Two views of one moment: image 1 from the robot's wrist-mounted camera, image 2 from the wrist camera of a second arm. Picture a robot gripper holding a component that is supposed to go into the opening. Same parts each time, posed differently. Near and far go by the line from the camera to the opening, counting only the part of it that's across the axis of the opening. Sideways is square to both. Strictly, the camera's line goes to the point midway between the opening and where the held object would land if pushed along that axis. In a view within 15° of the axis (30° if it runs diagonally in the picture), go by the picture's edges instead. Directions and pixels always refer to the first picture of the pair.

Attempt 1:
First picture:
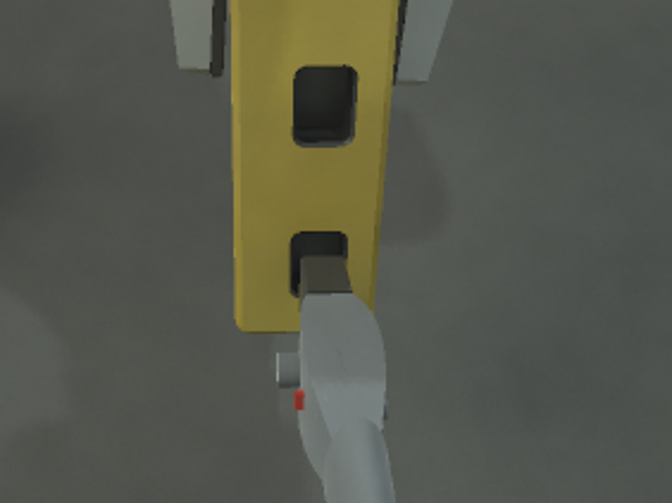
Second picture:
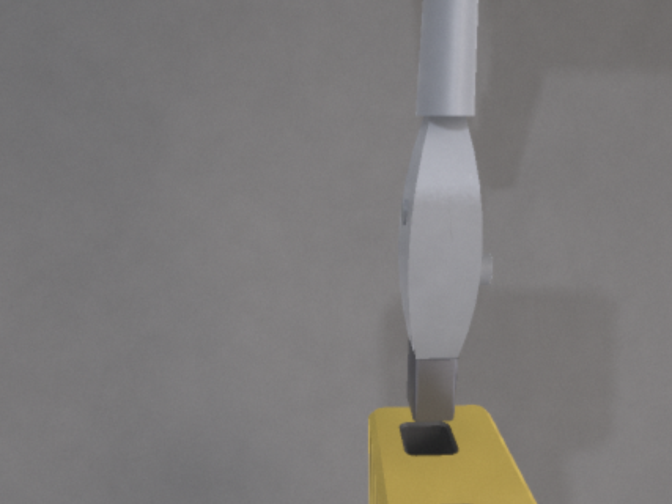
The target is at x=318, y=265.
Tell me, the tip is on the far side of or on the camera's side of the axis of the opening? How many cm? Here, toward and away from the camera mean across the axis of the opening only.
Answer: 0.00 cm

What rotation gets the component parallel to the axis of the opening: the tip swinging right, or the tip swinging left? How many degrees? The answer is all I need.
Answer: 0°
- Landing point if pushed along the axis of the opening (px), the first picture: x=318, y=265

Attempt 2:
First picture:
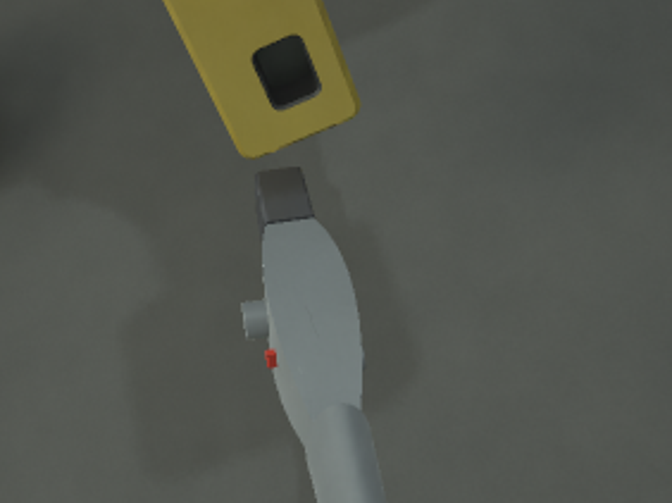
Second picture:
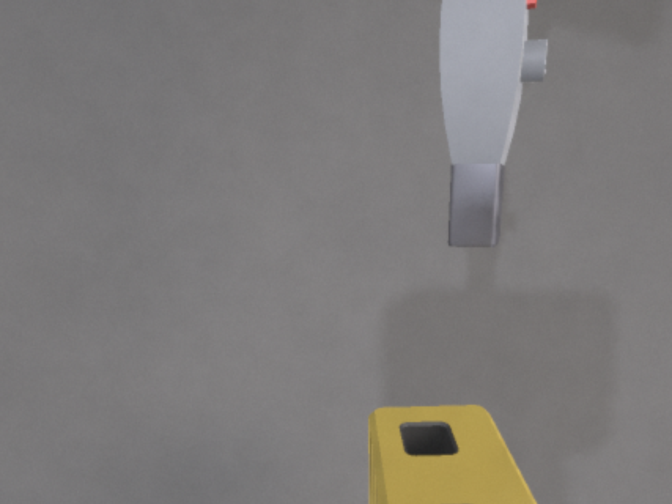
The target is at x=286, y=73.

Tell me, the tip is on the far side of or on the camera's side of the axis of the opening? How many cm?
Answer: 0.15 cm to the far side

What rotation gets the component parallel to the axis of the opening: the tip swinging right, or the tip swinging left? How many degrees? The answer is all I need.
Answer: 1° right
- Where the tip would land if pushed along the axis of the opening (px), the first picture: x=257, y=90

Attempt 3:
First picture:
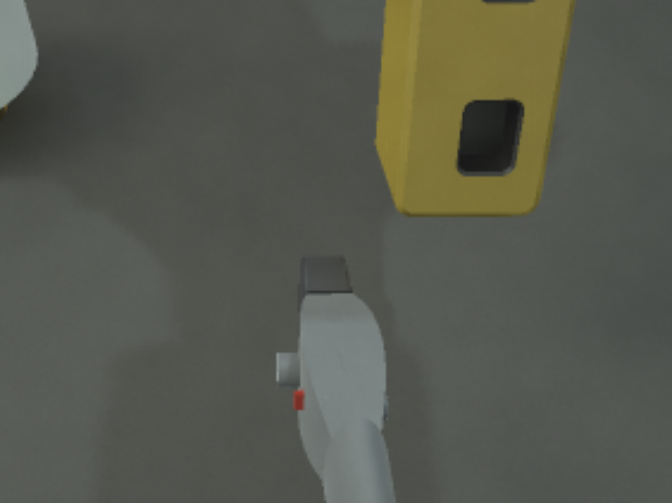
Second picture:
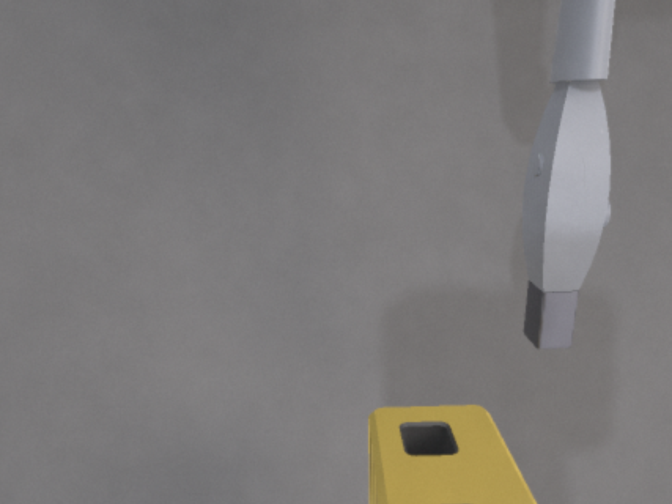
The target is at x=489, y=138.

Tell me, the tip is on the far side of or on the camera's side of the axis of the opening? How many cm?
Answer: 0.79 cm to the far side

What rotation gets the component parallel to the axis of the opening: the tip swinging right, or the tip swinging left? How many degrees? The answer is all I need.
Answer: 1° right
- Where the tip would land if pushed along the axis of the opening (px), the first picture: x=317, y=252

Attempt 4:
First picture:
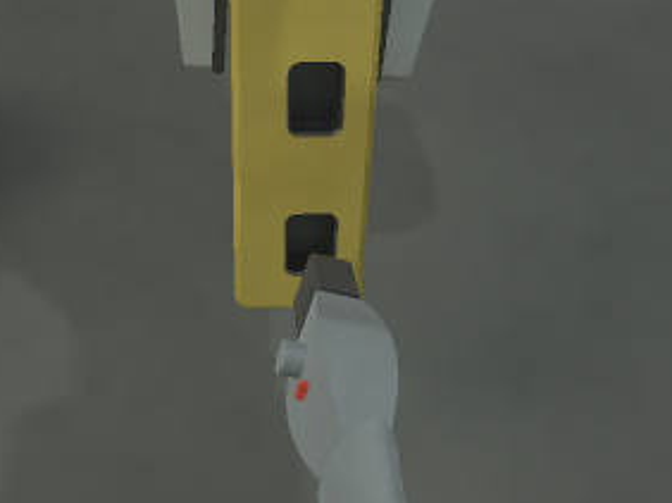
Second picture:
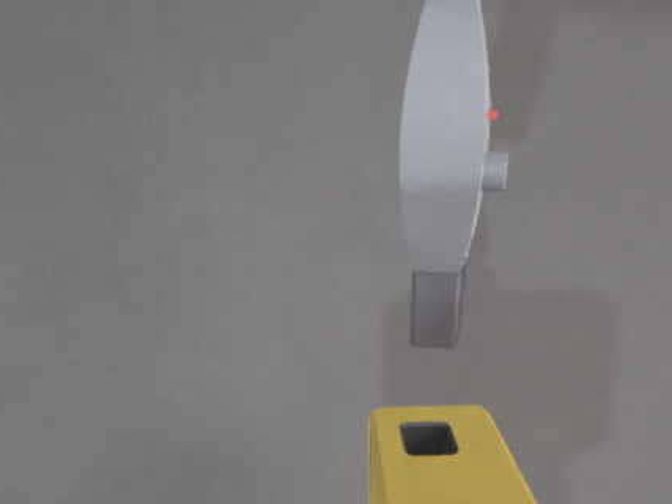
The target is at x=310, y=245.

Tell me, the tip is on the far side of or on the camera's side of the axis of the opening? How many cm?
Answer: 0.34 cm to the camera's side

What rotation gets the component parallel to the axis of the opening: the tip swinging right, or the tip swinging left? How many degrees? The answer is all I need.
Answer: 0°
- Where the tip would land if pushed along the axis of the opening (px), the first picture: x=311, y=226
